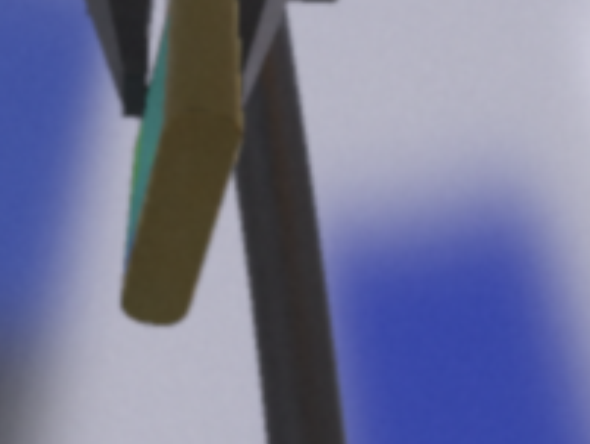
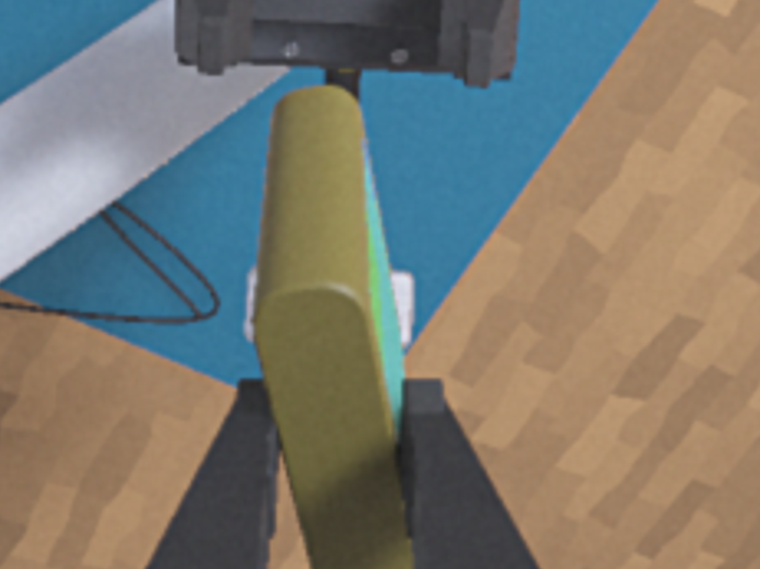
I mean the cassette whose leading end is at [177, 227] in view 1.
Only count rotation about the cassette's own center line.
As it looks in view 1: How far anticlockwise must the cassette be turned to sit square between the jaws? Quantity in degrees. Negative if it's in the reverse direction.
9.9
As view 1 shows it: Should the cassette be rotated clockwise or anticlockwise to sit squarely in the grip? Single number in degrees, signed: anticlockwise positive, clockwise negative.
9.9
